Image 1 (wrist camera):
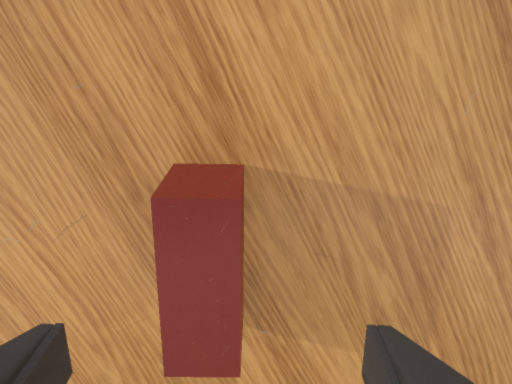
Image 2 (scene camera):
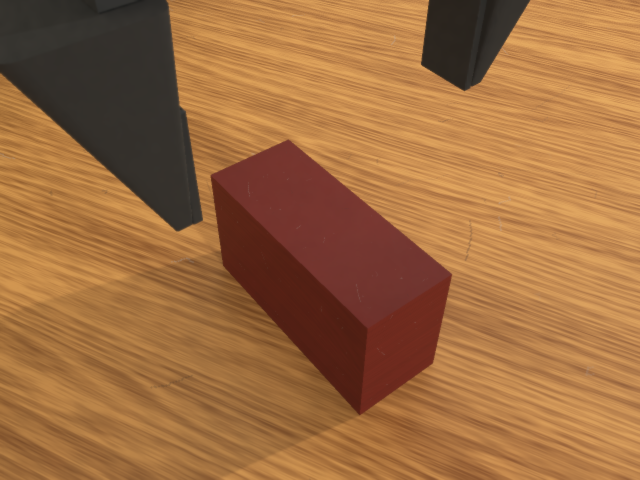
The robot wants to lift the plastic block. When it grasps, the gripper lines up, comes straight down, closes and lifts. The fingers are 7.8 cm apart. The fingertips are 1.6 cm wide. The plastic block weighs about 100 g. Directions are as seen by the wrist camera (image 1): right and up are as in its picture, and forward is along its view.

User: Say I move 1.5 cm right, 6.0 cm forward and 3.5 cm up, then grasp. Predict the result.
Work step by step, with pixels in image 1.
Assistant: Open fingertips: (172, 207) and (363, 208)
Their height above the table: 2.2 cm
Way in: a finger hits the plastic block at (158, 248).
Answer: A finger hits the plastic block on the way in.
